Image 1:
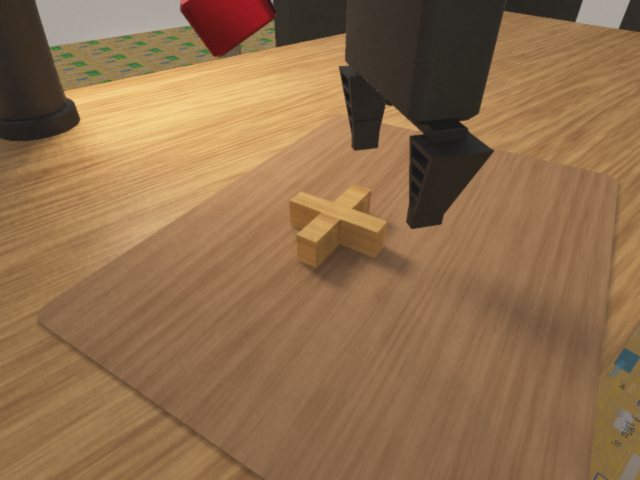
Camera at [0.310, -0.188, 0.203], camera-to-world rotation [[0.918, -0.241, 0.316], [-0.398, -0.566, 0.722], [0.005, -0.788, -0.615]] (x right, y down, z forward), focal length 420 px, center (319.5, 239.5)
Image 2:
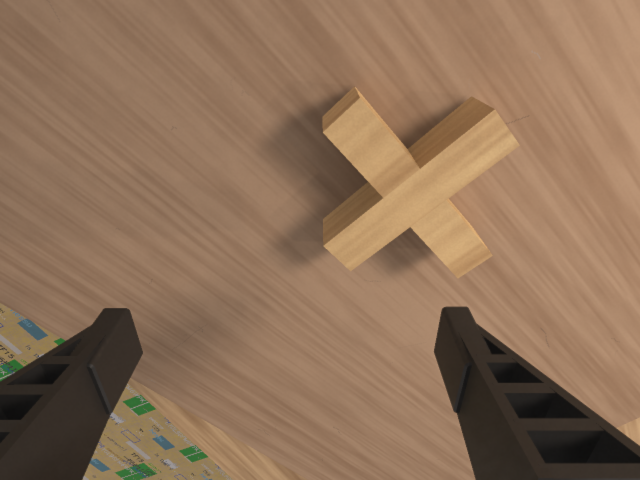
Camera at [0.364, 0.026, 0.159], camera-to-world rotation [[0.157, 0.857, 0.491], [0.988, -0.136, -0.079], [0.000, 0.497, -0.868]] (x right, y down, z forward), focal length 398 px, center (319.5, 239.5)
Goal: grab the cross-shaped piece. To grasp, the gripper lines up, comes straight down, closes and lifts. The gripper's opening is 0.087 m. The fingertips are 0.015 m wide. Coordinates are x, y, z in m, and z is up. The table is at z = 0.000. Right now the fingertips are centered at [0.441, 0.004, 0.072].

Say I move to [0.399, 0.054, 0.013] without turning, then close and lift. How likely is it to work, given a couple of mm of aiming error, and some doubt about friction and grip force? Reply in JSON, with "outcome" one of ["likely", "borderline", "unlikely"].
{"outcome": "borderline"}
